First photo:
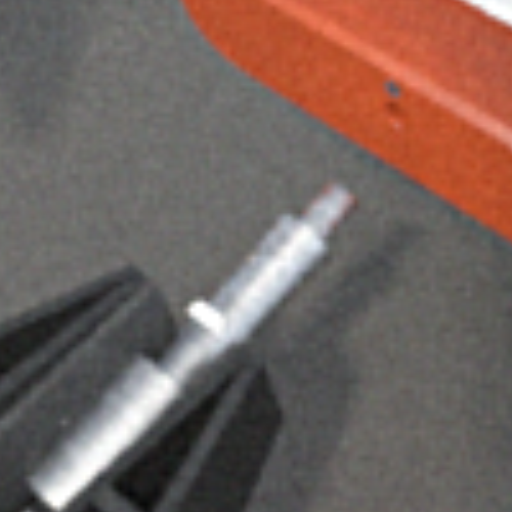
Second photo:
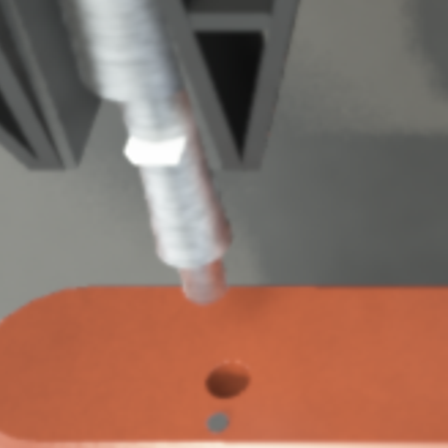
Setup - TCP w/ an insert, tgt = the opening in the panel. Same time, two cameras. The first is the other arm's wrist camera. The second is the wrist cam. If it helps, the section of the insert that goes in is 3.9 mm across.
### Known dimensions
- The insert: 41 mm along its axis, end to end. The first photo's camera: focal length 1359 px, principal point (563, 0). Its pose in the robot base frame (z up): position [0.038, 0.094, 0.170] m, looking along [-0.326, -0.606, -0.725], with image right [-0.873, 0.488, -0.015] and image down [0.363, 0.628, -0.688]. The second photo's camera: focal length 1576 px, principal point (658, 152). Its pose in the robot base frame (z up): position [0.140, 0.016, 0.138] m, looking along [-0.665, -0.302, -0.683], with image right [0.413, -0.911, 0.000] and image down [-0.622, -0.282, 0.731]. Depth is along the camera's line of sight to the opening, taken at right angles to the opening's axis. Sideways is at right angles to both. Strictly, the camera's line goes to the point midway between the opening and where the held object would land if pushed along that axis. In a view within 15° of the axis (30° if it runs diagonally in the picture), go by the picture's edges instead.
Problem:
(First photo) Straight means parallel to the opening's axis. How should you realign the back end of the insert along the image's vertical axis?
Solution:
Tilt it up

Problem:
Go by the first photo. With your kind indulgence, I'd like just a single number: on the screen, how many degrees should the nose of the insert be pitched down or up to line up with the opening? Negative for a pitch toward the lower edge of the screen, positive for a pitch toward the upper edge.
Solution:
-4°

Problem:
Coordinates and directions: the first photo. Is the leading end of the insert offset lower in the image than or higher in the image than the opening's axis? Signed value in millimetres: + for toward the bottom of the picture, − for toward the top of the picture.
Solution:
+2.0

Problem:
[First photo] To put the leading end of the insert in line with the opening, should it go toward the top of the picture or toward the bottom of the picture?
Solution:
up

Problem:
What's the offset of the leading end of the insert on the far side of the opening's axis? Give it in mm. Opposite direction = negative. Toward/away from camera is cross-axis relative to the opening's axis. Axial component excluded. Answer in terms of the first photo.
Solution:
+2.3

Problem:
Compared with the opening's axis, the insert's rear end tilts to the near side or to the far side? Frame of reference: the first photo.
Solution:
far side
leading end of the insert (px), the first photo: (344, 194)
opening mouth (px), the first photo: (399, 116)
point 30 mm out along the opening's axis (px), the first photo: (199, 307)
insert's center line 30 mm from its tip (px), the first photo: (143, 415)
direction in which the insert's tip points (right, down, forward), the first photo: [0.59, -0.67, 0.46]
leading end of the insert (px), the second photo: (207, 289)
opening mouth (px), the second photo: (228, 380)
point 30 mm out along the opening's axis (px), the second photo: (156, 167)
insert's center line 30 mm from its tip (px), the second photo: (138, 23)
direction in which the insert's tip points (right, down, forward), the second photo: [0.00, 0.76, 0.65]
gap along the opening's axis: 10.0 mm
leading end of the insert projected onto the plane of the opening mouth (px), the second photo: (228, 354)
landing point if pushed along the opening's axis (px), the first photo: (405, 135)

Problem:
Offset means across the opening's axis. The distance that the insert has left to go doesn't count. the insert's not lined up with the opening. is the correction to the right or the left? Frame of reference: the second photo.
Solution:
to the left

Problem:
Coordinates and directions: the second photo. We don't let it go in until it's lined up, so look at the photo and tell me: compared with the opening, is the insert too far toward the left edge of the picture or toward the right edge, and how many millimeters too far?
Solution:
Toward the right edge, 0.8 mm
